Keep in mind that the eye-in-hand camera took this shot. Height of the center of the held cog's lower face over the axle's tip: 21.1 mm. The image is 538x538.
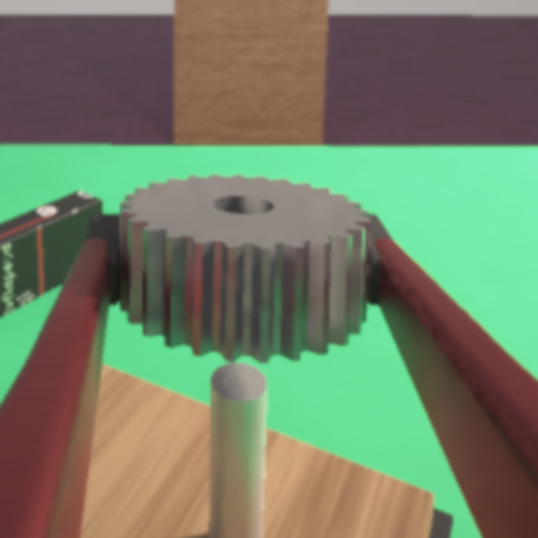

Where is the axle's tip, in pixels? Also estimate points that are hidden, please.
[238, 381]
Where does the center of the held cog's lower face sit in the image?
[240, 299]
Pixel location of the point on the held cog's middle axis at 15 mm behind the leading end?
[241, 235]
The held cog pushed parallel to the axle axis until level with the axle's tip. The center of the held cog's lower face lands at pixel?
[238, 381]
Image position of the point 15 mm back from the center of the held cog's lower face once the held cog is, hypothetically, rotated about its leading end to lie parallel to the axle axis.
[241, 239]
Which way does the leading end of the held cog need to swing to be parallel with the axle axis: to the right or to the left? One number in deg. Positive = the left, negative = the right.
0.0
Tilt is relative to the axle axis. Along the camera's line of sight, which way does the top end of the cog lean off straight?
Away from the camera
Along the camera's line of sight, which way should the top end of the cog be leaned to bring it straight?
Toward the camera
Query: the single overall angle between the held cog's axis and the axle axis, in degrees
8.6
